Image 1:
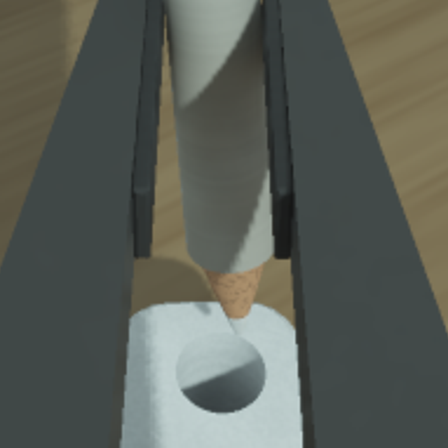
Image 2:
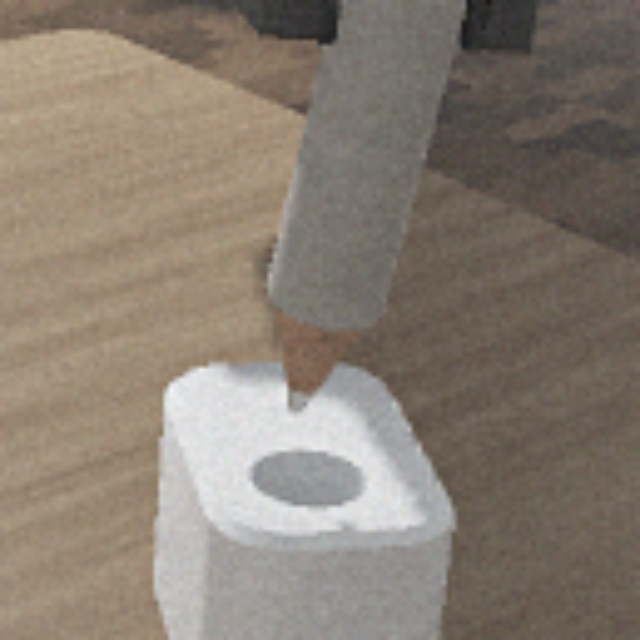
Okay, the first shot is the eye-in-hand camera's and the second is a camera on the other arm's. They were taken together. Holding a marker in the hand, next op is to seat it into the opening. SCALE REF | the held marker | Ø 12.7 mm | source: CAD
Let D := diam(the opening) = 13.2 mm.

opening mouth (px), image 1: (220, 371)
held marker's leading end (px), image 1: (238, 331)
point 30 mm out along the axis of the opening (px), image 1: (229, 221)
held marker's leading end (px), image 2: (295, 411)
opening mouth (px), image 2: (308, 478)
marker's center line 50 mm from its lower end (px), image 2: (399, 5)
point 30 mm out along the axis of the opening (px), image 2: (331, 229)
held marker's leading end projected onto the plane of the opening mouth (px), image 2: (288, 478)
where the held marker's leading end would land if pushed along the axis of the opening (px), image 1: (236, 371)
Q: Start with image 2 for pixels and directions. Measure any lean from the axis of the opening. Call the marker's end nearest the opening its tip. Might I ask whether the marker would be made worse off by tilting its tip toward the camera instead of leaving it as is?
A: No
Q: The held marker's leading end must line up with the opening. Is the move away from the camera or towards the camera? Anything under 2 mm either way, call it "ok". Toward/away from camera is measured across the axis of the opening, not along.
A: ok
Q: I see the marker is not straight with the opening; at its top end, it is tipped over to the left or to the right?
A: It is tipped to the right.
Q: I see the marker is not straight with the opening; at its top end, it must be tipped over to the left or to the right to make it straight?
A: It must be tipped to the left.
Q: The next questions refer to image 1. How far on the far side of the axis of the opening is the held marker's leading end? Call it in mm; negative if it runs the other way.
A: +0.2
